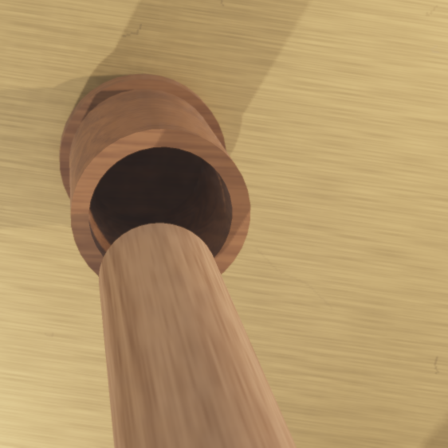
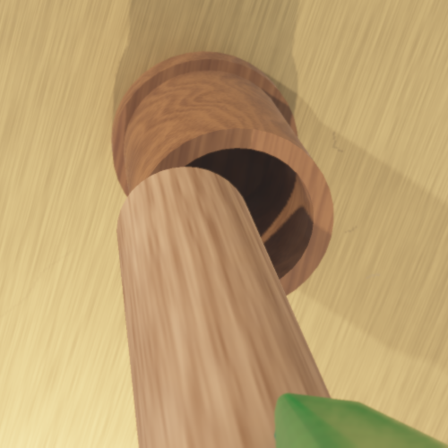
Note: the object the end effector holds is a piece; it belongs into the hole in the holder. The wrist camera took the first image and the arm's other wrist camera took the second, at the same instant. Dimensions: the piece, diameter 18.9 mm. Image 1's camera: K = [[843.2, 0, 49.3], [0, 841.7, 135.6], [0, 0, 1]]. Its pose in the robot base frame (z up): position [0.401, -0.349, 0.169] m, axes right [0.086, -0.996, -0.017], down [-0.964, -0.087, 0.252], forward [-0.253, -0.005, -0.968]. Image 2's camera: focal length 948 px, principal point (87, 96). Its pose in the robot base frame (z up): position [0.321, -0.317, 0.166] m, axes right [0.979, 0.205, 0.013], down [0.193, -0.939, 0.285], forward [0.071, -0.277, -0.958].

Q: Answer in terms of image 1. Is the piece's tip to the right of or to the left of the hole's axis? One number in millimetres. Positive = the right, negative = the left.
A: -3.2
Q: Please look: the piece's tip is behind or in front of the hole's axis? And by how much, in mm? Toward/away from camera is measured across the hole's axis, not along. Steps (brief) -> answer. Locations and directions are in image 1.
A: Image 1: leading end at (157, 278), hole at (160, 215)
Image 2: leading end at (183, 229), hole at (234, 223)
Let g be the gap along the axis, d the offset away from image 1's camera, and s the offset to the right in image 1
s ≈ -3.2 mm
In image 1 it looks 9.4 mm out along the axis: 0.36 g + 0.93 d + 0.03 s = 9.4
In image 2 it looks -1.6 mm out along the axis: 0.44 g - 0.19 d + 0.88 s = -1.6
Solving: g = 6.1 mm, d = 7.8 mm
Answer: 7.8 mm behind
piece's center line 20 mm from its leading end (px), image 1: (173, 339)
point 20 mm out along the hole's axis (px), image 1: (175, 264)
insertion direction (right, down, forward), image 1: [0.02, -0.25, 0.97]
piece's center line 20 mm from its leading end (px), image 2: (201, 299)
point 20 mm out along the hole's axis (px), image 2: (259, 287)
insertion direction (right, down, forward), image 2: [-0.01, -0.29, 0.96]
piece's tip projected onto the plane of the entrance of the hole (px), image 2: (178, 211)
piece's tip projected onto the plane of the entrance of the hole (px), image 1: (153, 263)
